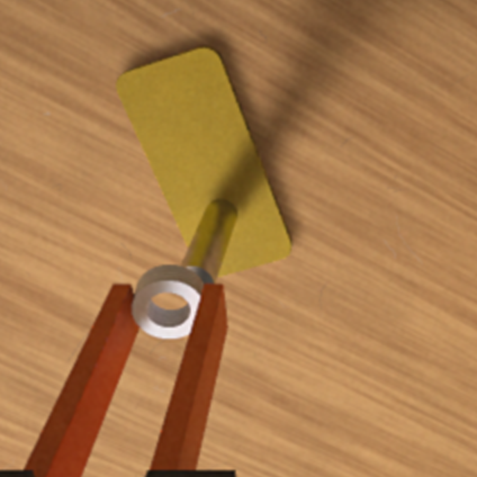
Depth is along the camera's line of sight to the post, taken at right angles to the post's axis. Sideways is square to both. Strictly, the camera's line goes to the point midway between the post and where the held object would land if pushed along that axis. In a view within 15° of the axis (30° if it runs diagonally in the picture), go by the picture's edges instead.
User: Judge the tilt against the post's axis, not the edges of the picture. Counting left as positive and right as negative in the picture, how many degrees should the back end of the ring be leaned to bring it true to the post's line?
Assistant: 9°
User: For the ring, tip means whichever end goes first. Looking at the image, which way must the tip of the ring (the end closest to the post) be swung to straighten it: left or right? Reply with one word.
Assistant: right
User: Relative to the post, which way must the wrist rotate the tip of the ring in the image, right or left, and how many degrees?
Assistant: Right, 9 degrees
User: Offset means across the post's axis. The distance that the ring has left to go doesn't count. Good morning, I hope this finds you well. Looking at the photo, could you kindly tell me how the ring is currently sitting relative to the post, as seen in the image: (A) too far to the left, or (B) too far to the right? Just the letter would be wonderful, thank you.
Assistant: A
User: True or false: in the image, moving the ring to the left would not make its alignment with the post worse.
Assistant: False
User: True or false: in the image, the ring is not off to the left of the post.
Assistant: False
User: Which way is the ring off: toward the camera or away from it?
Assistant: Away from the camera, 2.6 mm.
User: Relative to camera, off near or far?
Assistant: Far
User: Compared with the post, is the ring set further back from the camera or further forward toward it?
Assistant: Further back
